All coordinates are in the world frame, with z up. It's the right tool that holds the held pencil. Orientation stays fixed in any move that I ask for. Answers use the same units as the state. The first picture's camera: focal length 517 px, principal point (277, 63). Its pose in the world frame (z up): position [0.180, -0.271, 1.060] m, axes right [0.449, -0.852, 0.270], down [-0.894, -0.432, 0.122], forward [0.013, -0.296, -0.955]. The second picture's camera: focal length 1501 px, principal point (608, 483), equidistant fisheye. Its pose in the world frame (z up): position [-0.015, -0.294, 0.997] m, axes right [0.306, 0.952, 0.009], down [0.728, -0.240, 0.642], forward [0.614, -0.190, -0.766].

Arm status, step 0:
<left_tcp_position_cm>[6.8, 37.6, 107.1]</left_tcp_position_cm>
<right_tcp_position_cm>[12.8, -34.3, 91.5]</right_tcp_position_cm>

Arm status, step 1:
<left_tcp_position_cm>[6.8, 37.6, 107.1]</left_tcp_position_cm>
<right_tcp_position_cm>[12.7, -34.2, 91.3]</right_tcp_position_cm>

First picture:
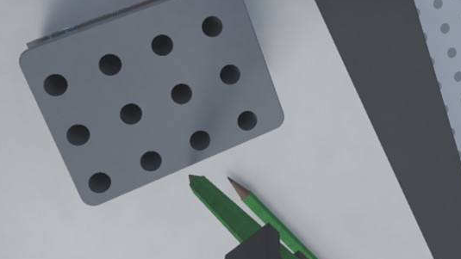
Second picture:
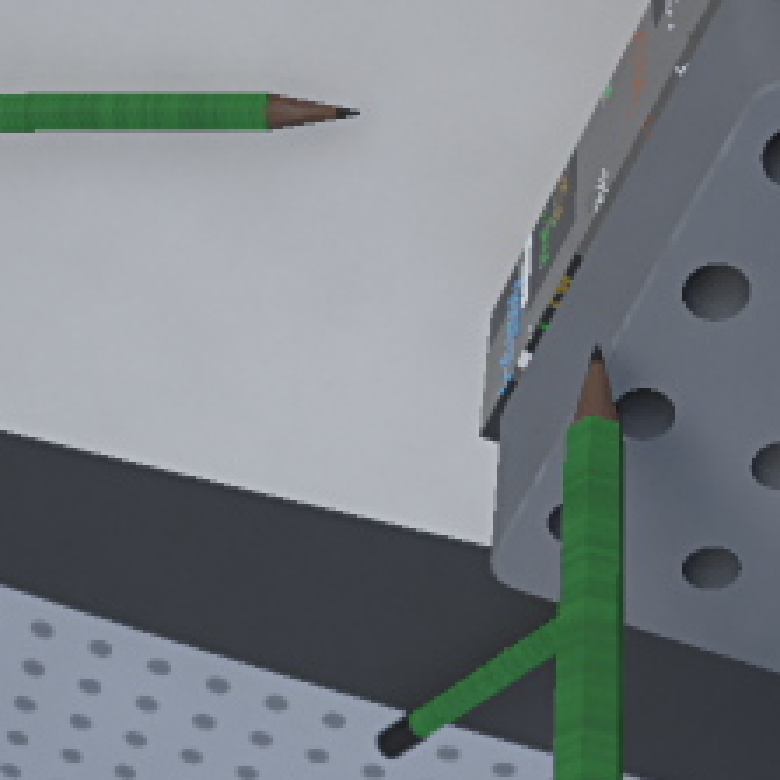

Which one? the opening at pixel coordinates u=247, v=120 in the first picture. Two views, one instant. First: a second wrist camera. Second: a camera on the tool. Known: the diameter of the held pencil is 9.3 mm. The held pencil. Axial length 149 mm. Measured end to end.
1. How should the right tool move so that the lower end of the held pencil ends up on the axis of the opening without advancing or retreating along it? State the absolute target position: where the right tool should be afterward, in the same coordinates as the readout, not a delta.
[16.4, -35.8, 91.3]
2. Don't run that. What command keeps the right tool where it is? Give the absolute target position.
[12.7, -34.2, 91.3]
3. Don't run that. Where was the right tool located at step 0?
[12.8, -34.3, 91.5]
